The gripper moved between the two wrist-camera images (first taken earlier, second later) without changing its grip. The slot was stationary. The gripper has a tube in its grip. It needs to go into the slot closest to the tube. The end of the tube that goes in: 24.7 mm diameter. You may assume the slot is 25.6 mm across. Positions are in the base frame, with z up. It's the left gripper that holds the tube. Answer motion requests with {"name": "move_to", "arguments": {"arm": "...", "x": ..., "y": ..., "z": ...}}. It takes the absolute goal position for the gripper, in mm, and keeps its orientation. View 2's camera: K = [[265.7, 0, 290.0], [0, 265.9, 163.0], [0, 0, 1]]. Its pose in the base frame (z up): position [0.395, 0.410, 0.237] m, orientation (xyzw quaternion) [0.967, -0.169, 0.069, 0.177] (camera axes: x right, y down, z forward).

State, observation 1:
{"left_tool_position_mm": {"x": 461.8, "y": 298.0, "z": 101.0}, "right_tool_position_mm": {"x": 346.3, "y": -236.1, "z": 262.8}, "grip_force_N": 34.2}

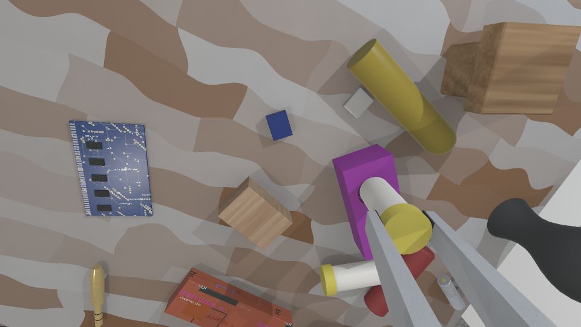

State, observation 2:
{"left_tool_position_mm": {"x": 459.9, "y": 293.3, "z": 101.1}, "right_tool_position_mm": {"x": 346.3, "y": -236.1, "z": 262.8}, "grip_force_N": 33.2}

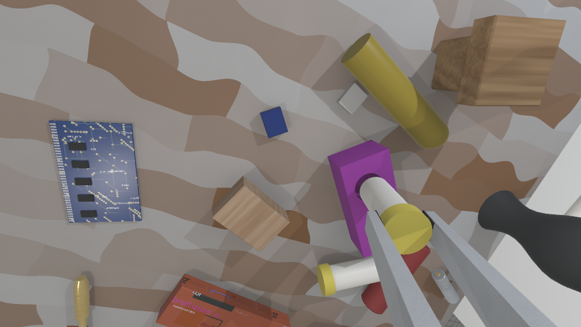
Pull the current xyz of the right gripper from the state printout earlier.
{"x": 346.3, "y": -236.1, "z": 262.8}
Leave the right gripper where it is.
{"name": "move_to", "arguments": {"arm": "right", "x": 346.3, "y": -236.1, "z": 262.8}}
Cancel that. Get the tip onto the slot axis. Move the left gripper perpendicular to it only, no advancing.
{"name": "move_to", "arguments": {"arm": "left", "x": 457.7, "y": 295.5, "z": 101.1}}
